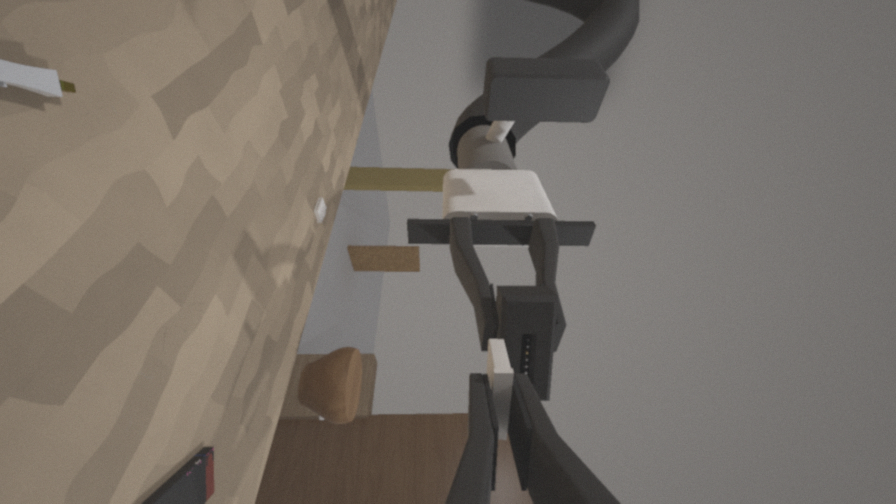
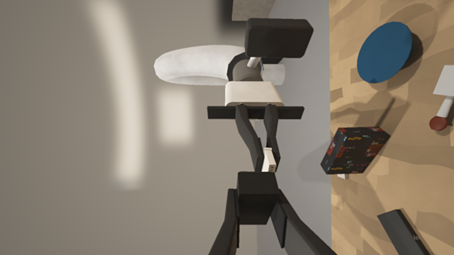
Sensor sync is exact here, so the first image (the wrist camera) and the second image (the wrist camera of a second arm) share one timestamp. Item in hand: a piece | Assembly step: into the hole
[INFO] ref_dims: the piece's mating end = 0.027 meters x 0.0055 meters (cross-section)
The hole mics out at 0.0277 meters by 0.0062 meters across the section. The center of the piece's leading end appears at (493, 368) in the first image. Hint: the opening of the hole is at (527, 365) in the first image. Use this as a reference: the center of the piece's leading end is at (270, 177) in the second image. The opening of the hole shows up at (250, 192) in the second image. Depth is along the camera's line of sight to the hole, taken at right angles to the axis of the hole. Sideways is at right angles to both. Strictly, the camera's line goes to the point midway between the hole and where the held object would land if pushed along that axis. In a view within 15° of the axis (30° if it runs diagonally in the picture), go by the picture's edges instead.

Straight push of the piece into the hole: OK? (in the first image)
No. Tilt the piece's back end 4.5° to the right and 9.1° nearer to the camera, pivoting on its leading end. Shift the piece 13 mm to the right and 10 mm further from the camera. Then guide it straight in.
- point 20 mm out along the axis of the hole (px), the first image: (541, 394)
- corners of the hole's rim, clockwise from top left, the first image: (522, 333), (537, 334), (532, 395), (518, 395)
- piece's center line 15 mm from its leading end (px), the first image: (499, 398)
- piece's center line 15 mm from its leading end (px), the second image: (266, 163)
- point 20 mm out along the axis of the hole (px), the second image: (248, 169)
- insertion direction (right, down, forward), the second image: [0.00, 0.66, -0.75]
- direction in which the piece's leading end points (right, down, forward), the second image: [-0.02, 0.52, -0.86]
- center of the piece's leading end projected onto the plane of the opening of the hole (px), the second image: (272, 189)
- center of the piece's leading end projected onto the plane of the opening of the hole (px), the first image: (490, 355)
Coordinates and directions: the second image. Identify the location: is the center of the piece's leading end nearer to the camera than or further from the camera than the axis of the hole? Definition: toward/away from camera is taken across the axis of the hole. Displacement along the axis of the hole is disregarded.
nearer
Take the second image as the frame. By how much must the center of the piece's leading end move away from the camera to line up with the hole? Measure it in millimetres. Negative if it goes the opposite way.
1
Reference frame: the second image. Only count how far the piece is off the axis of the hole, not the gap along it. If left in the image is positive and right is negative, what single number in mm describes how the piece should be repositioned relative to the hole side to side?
+16 mm
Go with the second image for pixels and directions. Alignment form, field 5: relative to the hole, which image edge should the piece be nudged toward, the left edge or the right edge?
Left edge
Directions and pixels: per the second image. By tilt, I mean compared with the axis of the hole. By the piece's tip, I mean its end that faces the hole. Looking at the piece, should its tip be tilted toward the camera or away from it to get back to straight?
away
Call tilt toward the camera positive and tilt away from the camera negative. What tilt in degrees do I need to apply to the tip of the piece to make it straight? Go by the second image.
-10.0°
